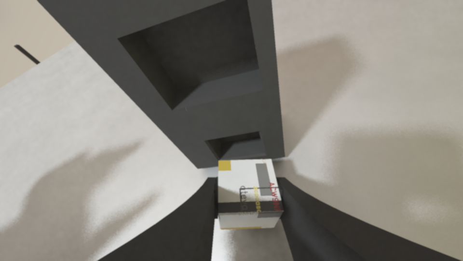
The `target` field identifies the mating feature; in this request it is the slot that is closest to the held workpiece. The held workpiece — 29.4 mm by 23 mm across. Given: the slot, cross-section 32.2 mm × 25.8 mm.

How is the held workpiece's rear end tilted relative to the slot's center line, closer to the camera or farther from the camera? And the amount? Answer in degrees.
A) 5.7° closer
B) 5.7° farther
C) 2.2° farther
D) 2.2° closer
A

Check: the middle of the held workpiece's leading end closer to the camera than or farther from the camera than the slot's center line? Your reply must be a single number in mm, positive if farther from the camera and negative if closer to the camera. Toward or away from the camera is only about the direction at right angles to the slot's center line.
+1

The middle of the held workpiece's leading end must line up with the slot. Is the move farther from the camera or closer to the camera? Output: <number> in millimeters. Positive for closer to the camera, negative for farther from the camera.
+1

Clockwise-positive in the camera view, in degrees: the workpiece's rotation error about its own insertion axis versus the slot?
16.3°

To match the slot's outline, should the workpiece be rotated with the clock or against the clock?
against

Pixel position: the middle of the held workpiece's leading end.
(243, 170)

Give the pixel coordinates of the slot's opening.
(237, 148)

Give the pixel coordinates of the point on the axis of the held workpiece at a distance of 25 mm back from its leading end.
(248, 213)

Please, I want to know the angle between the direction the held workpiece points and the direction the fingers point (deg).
33.6°

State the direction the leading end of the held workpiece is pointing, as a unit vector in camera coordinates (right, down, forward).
[-0.04, -0.72, 0.69]

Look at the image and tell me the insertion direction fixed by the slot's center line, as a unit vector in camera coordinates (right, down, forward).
[0.00, -0.79, 0.62]

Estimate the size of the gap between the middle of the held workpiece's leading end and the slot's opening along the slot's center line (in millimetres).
15 mm

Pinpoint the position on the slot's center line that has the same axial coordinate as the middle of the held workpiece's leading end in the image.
(237, 169)

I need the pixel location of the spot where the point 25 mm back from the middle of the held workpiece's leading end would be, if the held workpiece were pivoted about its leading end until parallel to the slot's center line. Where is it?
(246, 214)

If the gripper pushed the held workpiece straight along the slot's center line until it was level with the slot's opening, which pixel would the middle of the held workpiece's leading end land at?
(242, 149)
